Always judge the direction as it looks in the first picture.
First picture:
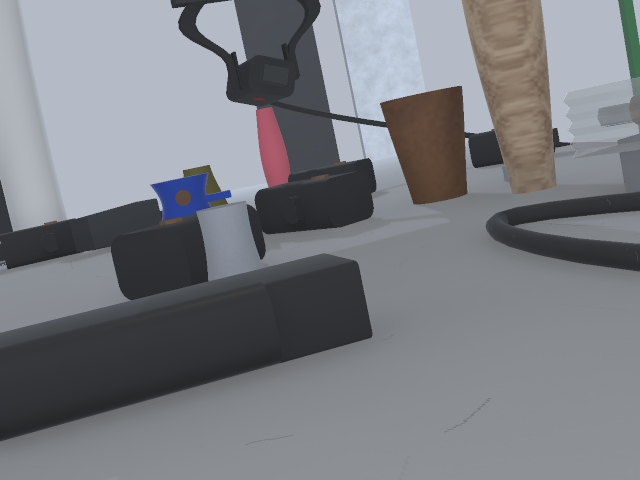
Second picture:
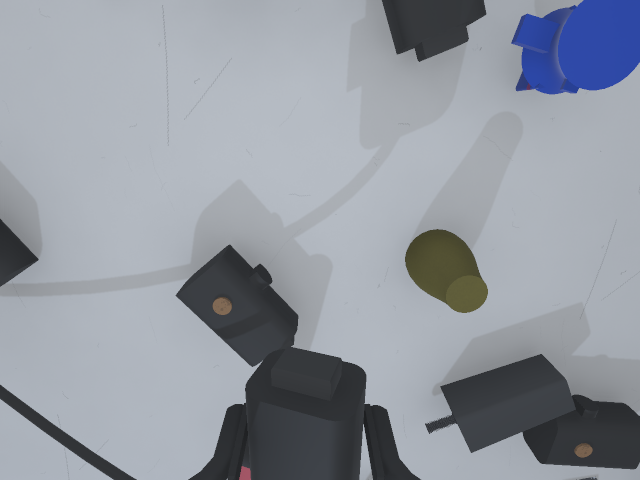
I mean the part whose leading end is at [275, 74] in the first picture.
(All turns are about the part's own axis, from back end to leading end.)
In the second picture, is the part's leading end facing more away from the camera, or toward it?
toward

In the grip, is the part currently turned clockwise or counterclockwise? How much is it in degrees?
clockwise, 20 degrees

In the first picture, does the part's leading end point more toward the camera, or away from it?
toward

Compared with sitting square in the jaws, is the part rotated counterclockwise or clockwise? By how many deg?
clockwise, 20 degrees
